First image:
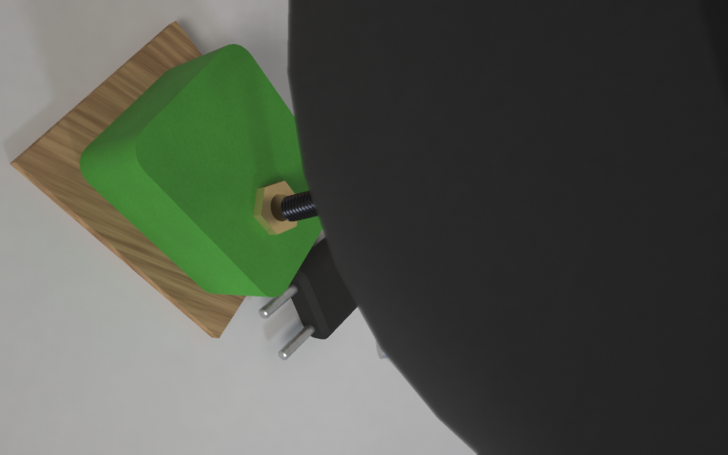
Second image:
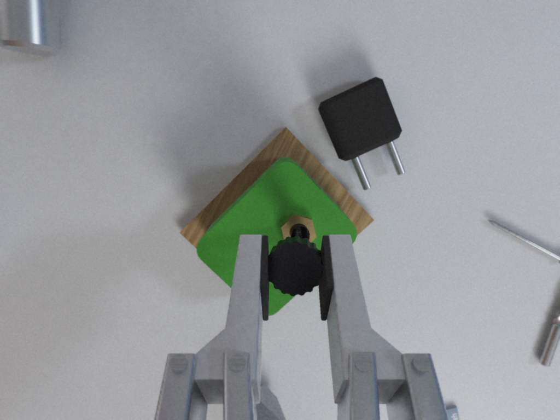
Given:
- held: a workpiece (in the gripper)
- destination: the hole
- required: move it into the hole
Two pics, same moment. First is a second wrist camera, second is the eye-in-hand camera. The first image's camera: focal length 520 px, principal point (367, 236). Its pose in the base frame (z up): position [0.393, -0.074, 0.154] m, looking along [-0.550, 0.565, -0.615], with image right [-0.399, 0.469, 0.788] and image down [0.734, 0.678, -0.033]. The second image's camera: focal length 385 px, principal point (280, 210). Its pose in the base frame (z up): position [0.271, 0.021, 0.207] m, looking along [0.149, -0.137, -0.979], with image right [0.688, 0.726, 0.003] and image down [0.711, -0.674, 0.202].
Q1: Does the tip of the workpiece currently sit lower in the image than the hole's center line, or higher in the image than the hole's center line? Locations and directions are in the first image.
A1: Lower
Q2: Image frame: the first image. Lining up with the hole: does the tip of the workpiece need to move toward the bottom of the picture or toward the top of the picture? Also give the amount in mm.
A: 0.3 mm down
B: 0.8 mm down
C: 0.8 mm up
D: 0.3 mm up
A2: C
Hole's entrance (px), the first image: (281, 207)
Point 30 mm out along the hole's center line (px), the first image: (358, 199)
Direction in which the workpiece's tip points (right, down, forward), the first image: [-0.78, 0.14, 0.61]
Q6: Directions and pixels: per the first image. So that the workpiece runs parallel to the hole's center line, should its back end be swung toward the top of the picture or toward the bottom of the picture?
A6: Down
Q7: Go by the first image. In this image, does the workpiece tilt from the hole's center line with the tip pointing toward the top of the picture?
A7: No
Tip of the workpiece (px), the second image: (300, 233)
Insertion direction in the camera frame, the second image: [0.00, -0.20, 0.98]
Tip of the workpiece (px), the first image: (289, 209)
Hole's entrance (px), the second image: (298, 232)
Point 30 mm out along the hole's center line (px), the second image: (302, 253)
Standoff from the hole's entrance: 3.3 mm
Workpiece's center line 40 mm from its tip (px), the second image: (295, 263)
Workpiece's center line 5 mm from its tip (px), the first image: (301, 206)
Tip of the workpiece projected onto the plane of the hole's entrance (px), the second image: (300, 232)
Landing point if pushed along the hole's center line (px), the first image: (282, 209)
